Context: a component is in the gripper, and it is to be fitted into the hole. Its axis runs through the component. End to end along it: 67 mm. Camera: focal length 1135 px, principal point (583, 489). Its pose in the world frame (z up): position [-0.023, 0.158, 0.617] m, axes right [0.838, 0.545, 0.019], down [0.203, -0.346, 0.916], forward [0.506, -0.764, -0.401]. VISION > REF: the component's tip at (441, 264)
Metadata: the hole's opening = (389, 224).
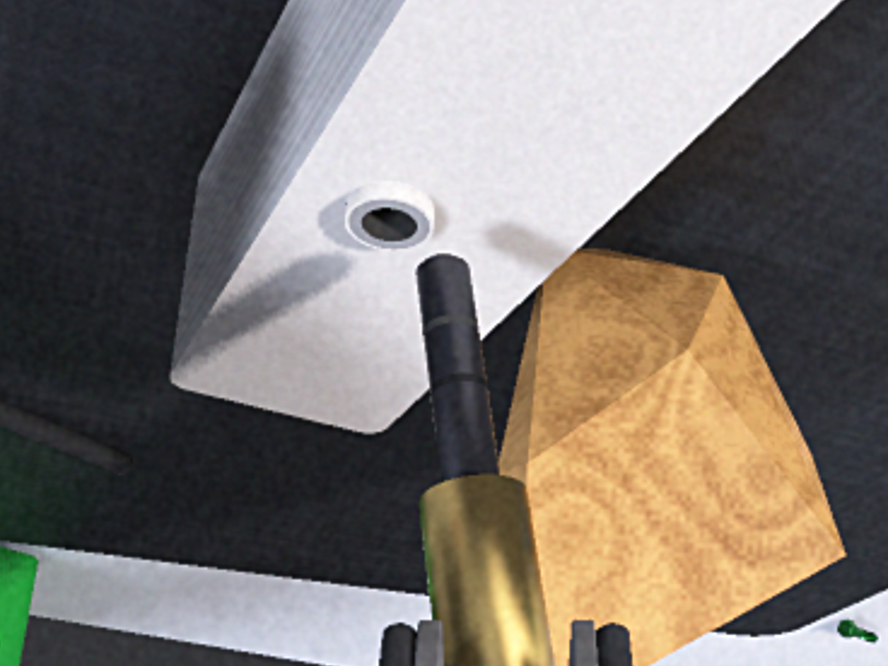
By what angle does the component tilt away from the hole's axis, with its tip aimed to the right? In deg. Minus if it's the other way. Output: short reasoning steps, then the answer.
Tip at (441, 264)
30 mm back along its center line: (473, 498)
If it were straight, that would be at (433, 500)
The difference has a component of 40.1 px to the right
At about 9.45 px/mm, that's 40.1 / 9.45 = 4.2 mm
Its tail end leans asin(4.2 / 30) = 8° that way, so its tip points to the left
Answer: -8
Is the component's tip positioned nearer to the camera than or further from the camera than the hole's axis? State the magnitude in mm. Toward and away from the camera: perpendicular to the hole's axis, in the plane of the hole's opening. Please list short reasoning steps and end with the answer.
Tip at (441, 264), hole at (389, 224)
Gap along the axis ≈ 6.4 mm
Pushed straight in, it lands at (443, 219)
Its miss has a component of 10.0 px nearer to the camera
Scale that way ≈ 5.12 px/mm
Offset = 10.0 / 5.12 = 2.0 mm
Answer: Nearer, 2.0 mm
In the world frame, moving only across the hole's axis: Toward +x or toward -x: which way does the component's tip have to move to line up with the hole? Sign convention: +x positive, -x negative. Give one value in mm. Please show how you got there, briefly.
Move to the right ≈ -6.3 mm, along [0.92, 0.40, 0.00]
Move further from the camera ≈ 2.0 mm, along [0.40, -0.92, 0.00]
x: -6.3 × 0.92 + 2.0 × 0.4 = -5.0 mm
Answer: -5.0
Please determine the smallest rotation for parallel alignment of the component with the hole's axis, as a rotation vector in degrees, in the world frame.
[4, -7, 0]
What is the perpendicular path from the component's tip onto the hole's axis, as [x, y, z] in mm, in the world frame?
[-5.0, -4.3, 0.0]
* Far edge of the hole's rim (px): (389, 241)
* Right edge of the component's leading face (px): (460, 263)
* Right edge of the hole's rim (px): (417, 227)
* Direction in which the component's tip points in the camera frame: [-0.16, -0.91, 0.39]
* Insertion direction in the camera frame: [-0.02, -0.92, 0.40]
